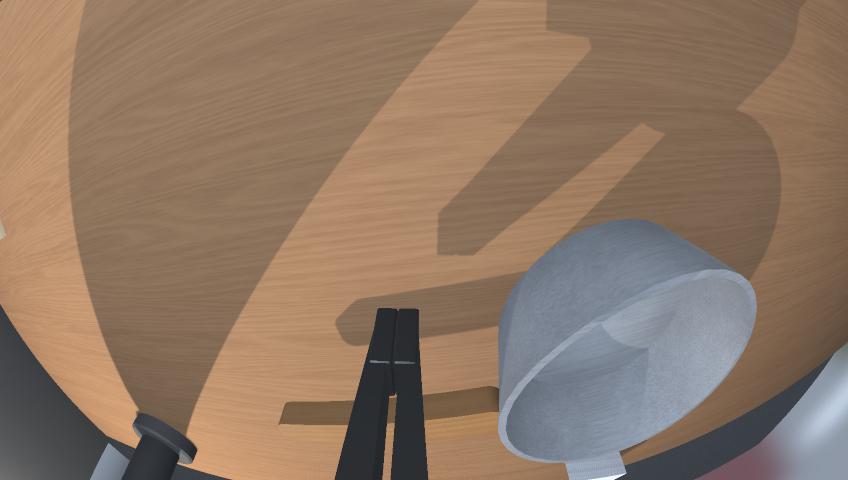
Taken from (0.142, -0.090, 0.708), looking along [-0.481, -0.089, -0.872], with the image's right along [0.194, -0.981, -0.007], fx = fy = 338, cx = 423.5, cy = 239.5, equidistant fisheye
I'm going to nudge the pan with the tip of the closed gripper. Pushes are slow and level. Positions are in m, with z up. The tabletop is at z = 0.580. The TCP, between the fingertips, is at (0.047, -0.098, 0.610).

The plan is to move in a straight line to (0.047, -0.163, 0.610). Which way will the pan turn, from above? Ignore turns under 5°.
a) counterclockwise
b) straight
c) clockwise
b

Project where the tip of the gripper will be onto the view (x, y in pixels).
(547, 343)

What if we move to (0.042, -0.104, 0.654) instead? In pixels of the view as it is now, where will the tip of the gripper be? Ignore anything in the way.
(409, 430)
